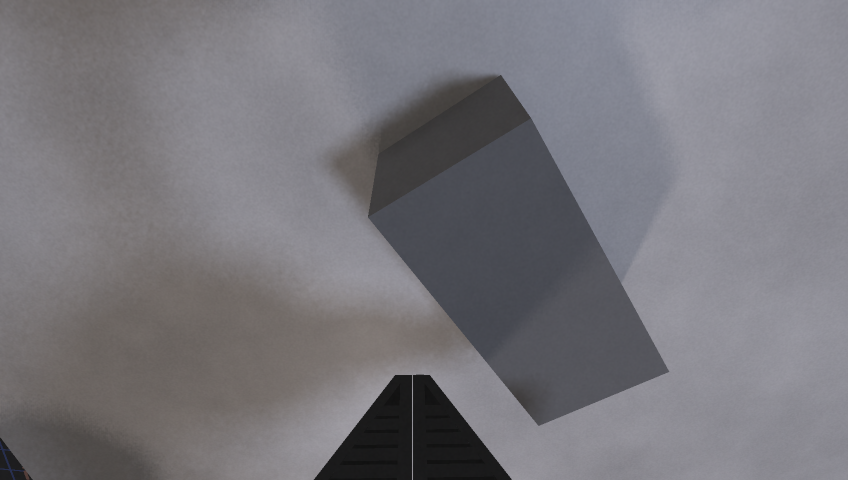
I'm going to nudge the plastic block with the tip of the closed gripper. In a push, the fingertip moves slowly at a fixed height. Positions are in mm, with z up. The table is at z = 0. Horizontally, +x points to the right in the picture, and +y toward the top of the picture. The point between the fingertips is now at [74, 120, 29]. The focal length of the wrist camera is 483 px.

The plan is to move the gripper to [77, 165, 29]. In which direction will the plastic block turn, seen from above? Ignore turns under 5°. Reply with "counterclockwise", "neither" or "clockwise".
clockwise

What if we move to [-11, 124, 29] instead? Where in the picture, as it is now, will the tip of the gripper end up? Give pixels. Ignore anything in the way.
[80, 376]

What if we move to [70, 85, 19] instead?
[401, 436]

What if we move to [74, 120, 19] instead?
[412, 356]
